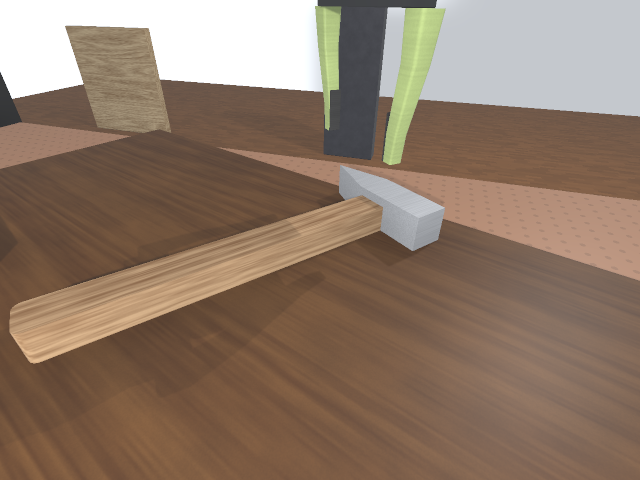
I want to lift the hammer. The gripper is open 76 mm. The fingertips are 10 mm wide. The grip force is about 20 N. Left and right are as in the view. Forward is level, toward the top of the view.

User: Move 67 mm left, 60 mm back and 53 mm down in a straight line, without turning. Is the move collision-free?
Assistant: Yes.
